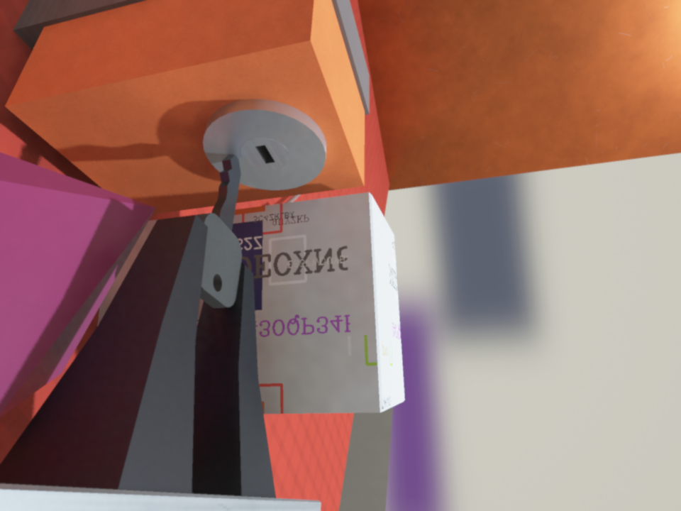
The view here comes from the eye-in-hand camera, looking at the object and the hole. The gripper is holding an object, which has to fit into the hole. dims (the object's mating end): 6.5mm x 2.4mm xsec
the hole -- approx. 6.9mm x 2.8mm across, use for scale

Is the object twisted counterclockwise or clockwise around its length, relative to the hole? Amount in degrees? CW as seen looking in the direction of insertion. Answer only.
0°

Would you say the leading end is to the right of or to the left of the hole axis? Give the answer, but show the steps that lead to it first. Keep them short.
Leading end at [232, 157], hole at [265, 154]
Gap along the axis ≈ 0.2 mm
Pushed straight in, it lands at [233, 157]
Its miss has a component of 31.5 px left
Scale that way ≈ 3.97 px/mm
Offset = 31.5 / 3.97 = 7.9 mm
So: left

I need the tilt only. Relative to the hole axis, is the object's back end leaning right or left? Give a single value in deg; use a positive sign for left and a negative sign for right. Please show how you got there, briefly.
Leading end at [232, 157]
30 mm back along its center line: [214, 260]
If it were straight, that would be at [215, 260]
The difference has a component of 0.2 px left
At about 4.5 px/mm, that's 0.2 / 4.5 = 0.0 mm
Its back end leans asin(0.0 / 30) = 0° that way
So: 0

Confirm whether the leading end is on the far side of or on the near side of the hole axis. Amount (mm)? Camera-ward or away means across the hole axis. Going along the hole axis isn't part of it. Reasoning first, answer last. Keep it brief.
Leading end at [232, 157], hole at [265, 154]
Gap along the axis ≈ 0.2 mm
Pushed straight in, it lands at [233, 157]
Its miss has a component of 9.0 px to the far side
Scale that way ≈ 2.45 px/mm
Offset = 9.0 / 2.45 = 3.7 mm
So: 3.7 mm to the far side
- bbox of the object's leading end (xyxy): [227, 154, 238, 160]
